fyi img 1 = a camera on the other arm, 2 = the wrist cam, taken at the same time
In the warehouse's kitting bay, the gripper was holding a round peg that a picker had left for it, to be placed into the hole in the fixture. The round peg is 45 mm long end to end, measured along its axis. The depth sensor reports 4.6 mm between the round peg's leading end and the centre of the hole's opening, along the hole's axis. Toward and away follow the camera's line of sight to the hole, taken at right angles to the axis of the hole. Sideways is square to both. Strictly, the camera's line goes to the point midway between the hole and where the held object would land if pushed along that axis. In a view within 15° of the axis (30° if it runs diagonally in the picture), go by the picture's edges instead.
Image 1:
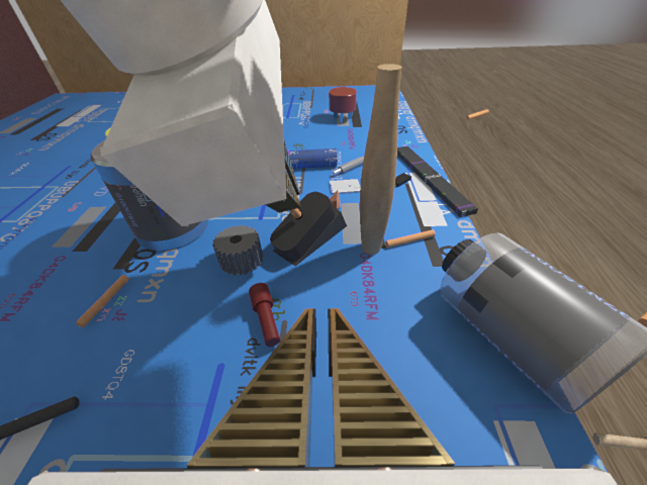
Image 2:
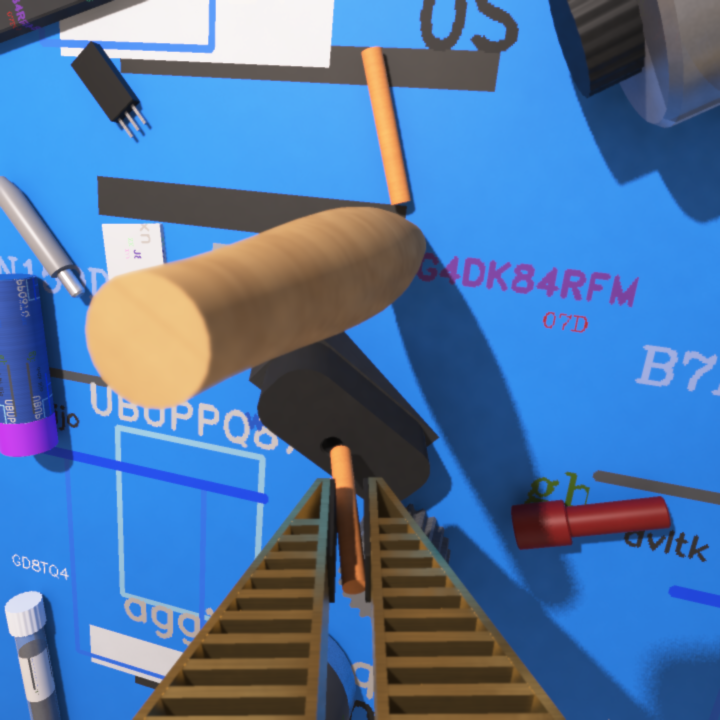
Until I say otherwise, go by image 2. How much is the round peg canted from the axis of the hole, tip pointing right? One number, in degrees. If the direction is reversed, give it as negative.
-6
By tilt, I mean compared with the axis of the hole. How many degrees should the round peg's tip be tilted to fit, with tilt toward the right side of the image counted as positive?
6°
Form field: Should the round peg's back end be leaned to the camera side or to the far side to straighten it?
The back end should be leaned 6° to the camera side.
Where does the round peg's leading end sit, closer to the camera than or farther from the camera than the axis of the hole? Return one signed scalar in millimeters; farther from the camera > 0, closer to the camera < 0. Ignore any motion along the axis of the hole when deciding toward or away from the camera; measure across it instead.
-1.4
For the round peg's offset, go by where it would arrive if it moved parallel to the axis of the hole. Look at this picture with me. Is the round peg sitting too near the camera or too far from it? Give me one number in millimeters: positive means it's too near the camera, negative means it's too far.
+1.4 mm
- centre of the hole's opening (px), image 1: (298, 216)
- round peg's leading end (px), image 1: (297, 214)
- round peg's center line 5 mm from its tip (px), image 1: (295, 211)
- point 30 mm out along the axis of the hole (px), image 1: (285, 193)
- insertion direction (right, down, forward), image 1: [0.26, 0.51, 0.82]
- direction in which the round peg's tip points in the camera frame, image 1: [0.36, 0.40, 0.84]
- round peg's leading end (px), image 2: (340, 453)
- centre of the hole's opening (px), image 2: (332, 446)
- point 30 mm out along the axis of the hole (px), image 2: (329, 517)
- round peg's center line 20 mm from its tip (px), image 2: (346, 505)
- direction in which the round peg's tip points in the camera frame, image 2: [-0.09, -0.59, 0.80]
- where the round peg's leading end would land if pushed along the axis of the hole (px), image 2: (340, 443)
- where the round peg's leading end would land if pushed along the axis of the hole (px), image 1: (299, 218)
